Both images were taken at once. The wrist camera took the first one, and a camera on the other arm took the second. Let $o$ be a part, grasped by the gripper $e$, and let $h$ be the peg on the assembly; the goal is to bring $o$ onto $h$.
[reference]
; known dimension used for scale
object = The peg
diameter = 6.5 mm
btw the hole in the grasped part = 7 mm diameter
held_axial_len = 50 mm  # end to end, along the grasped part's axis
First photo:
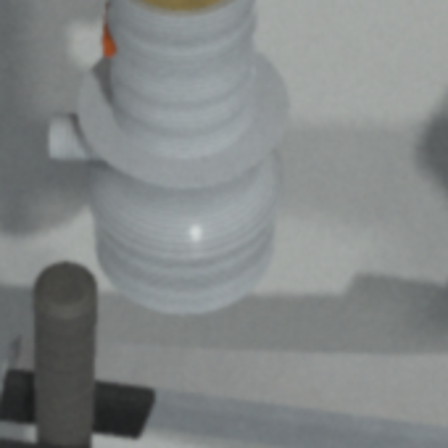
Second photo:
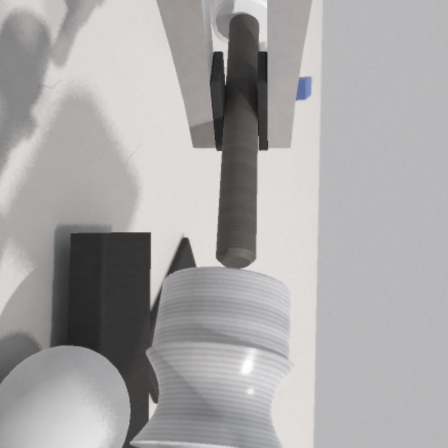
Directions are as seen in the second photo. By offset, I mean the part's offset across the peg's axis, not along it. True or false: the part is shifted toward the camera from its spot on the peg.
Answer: True

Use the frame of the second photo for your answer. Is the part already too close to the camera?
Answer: Yes

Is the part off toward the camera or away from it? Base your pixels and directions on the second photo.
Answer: toward

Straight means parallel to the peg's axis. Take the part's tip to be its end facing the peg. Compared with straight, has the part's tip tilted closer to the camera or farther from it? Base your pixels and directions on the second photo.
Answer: Closer to the camera.

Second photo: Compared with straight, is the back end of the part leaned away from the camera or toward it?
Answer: Away from the camera

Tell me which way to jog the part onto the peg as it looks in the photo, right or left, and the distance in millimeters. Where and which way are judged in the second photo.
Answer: Right, 1 millimeter

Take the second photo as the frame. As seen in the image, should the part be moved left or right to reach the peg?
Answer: Right

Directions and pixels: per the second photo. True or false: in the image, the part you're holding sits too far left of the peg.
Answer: True

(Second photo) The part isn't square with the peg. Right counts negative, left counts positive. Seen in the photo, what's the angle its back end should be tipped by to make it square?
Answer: -4°

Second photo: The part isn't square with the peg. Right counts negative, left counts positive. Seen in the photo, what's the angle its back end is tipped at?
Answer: 4°
